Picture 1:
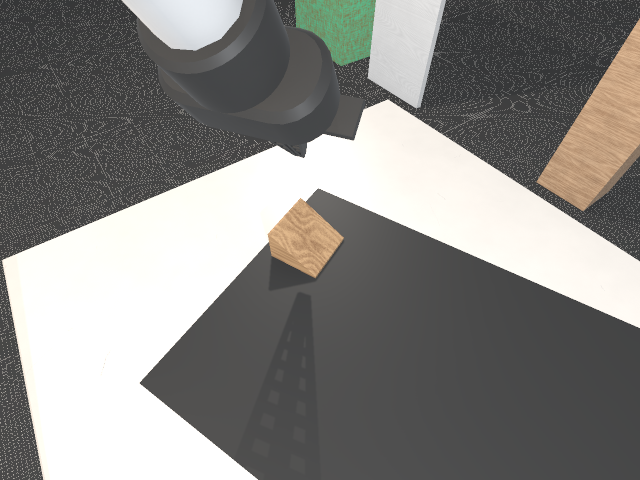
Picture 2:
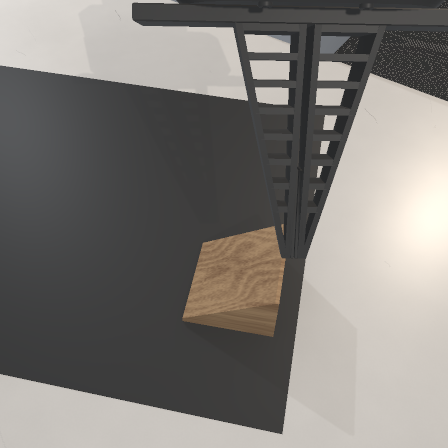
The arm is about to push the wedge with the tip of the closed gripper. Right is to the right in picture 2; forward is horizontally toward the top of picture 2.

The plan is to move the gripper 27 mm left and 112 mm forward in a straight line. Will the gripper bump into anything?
No
